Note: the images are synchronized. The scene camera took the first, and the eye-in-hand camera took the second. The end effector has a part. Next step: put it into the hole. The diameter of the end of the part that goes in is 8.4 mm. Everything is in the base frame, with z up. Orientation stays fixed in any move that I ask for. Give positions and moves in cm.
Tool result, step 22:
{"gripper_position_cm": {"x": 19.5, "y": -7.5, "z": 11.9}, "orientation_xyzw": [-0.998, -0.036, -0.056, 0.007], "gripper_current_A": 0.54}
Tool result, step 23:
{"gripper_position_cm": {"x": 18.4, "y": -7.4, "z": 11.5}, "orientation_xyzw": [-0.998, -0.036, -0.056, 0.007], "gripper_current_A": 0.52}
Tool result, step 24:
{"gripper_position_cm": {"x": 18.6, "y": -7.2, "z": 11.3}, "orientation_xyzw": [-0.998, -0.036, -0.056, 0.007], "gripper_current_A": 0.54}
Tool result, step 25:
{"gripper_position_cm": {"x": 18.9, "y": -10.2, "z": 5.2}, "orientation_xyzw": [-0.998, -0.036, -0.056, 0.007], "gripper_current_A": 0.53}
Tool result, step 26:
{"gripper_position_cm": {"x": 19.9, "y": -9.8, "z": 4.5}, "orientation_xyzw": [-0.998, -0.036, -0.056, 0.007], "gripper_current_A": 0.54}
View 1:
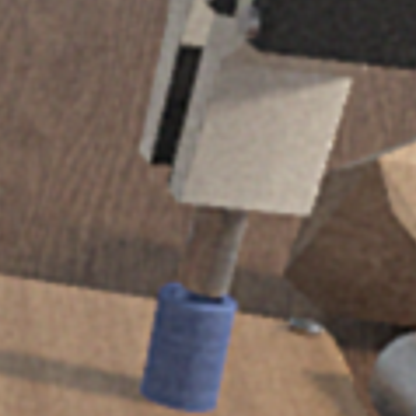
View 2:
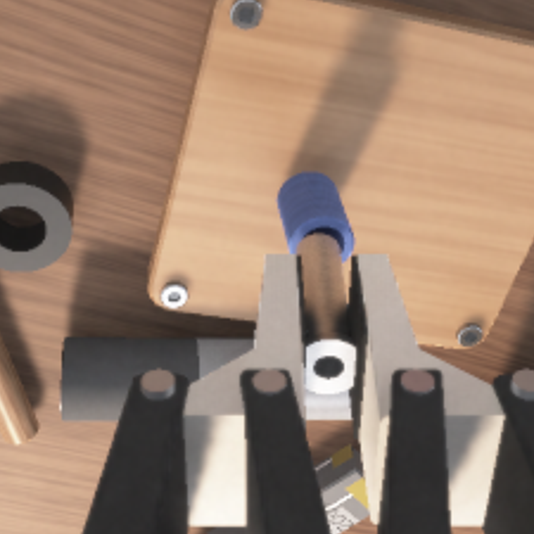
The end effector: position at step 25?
{"x": 18.9, "y": -10.2, "z": 5.2}

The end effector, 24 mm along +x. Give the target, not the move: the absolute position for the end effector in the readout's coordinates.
{"x": 22.3, "y": -9.8, "z": 4.5}

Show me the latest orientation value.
[-0.998, -0.036, -0.056, 0.007]
